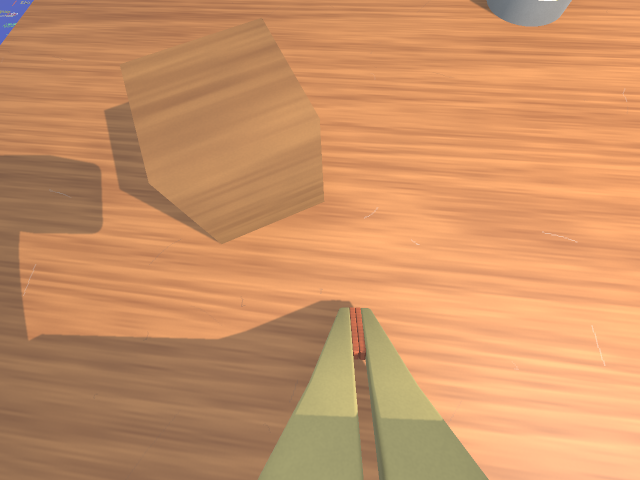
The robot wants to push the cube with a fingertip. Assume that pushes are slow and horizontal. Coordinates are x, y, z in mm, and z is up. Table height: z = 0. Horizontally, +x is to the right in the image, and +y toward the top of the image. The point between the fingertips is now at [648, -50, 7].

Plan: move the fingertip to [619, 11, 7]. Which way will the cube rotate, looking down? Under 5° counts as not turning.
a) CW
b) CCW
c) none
b
